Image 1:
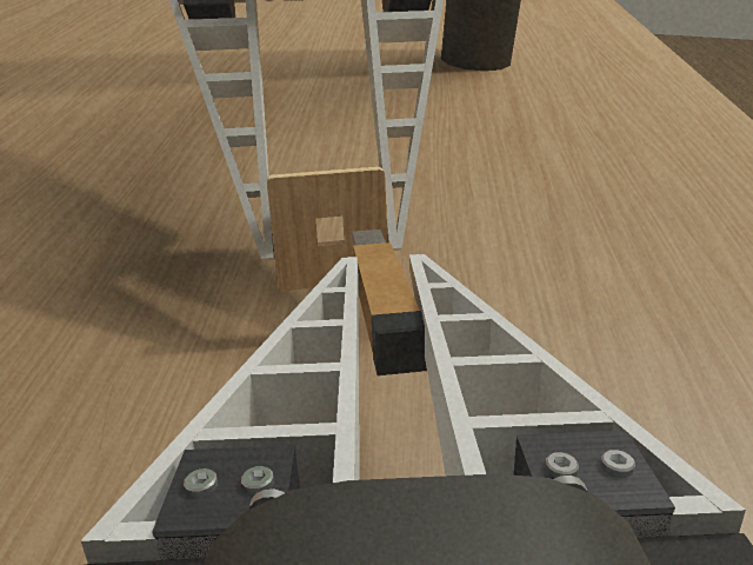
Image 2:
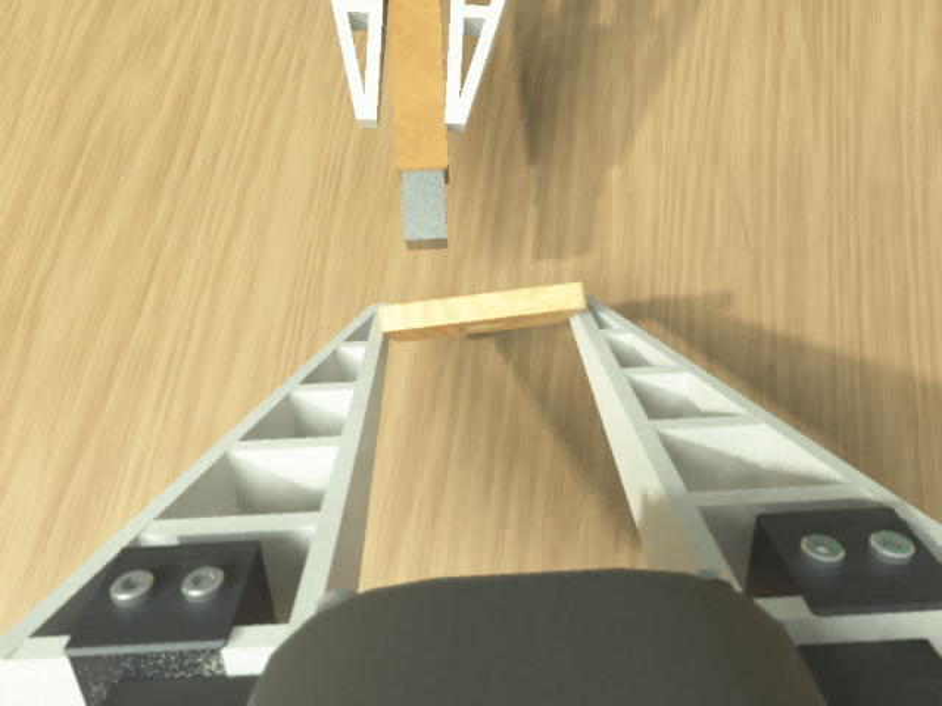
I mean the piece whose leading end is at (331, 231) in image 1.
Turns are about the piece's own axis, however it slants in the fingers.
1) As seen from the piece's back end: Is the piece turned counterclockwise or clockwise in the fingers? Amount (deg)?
0 degrees
